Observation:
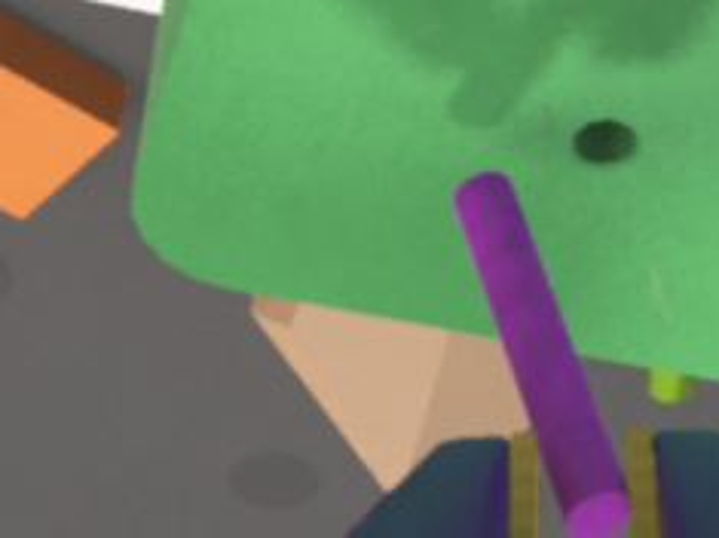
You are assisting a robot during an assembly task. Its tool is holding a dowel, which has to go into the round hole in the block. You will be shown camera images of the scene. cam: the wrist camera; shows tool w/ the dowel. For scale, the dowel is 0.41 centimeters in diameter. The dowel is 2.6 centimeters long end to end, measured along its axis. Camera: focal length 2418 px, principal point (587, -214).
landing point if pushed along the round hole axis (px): (483, 128)
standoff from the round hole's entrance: 6.0 mm
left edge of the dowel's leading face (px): (452, 200)
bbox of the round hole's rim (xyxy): [572, 123, 636, 167]
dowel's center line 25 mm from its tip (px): (593, 499)
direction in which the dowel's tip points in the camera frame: [-0.29, -0.58, 0.76]
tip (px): (483, 194)
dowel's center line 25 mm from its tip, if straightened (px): (481, 517)
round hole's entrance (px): (604, 145)

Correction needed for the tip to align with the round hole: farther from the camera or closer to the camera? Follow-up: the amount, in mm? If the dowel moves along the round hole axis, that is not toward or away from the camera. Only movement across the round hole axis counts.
farther, 2.0 mm

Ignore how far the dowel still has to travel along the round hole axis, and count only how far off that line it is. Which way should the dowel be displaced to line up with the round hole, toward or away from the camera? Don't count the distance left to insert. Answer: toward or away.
away

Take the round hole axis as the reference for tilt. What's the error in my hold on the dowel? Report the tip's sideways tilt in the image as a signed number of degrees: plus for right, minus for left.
-15°
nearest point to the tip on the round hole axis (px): (607, 211)
